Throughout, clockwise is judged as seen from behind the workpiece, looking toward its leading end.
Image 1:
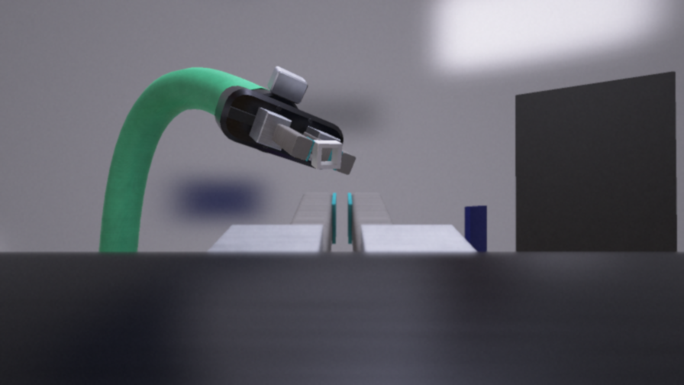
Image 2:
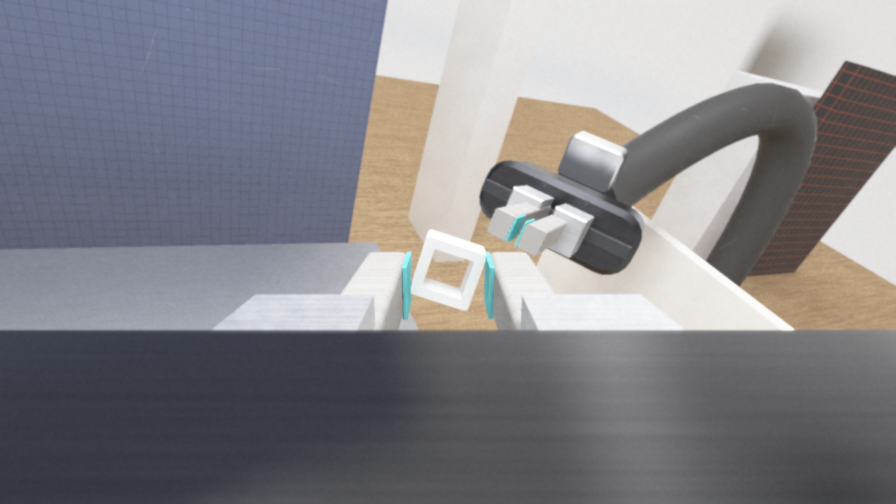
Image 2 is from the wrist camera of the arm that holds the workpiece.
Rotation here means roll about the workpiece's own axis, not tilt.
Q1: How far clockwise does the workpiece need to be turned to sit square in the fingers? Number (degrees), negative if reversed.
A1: -19
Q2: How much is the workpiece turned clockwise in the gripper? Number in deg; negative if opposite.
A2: 19
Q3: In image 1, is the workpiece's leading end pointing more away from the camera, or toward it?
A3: toward
